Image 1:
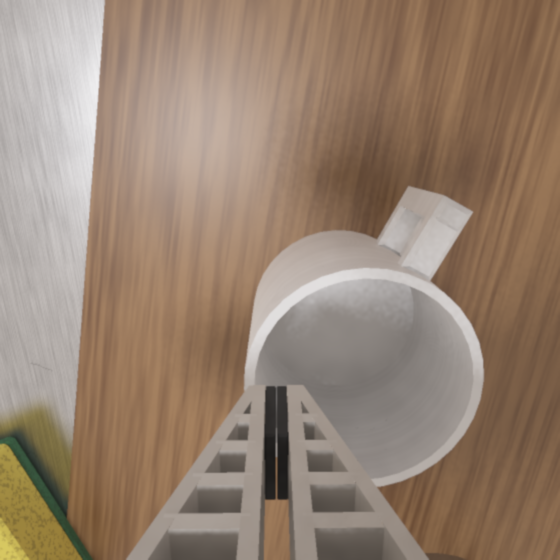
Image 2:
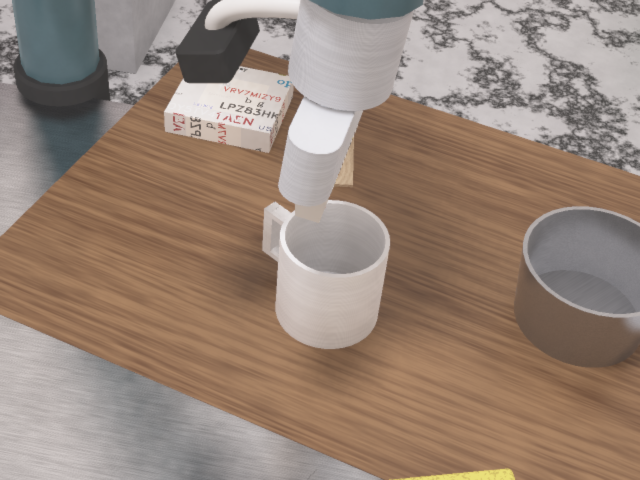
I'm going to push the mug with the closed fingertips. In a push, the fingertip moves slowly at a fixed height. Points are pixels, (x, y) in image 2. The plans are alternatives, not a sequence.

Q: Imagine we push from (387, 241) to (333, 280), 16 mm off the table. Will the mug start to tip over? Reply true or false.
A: false

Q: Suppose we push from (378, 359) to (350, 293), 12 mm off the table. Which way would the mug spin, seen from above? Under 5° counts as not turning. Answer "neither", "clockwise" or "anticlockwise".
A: anticlockwise

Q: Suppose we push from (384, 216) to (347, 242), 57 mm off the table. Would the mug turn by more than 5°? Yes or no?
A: No

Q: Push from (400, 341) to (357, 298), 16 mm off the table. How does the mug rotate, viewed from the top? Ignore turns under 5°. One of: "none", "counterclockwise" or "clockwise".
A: counterclockwise
